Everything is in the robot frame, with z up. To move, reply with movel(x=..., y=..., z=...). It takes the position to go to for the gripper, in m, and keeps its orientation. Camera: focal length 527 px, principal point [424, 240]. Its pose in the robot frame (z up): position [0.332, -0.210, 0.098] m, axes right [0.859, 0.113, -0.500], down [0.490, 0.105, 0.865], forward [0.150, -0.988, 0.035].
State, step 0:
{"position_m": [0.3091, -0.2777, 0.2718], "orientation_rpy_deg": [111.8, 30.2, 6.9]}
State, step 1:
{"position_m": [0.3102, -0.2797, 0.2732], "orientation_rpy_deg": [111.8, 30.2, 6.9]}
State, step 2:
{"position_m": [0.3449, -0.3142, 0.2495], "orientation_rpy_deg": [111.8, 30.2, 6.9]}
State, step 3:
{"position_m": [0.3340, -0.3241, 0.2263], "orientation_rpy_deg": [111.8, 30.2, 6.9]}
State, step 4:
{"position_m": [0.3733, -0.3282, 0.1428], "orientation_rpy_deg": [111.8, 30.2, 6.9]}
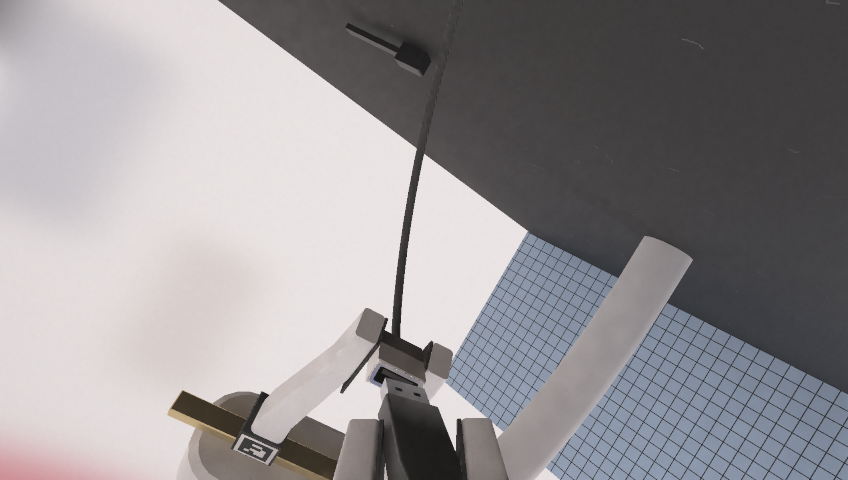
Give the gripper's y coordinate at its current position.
-0.3282
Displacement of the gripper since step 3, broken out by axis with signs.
[0.0393, -0.0041, -0.0835]
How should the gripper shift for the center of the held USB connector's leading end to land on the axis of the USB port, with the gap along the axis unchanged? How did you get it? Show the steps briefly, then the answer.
Now at [0.3733, -0.3282, 0.1428]
Move by [-0.0021, 0.0000, 0.0000]
x: 0.3733 - 0.0021 = 0.3712
y: -0.3282 + 0.0000 = -0.3282
z: 0.1428 + 0.0000 = 0.1428
Answer: movel(x=0.3712, y=-0.3282, z=0.1428)
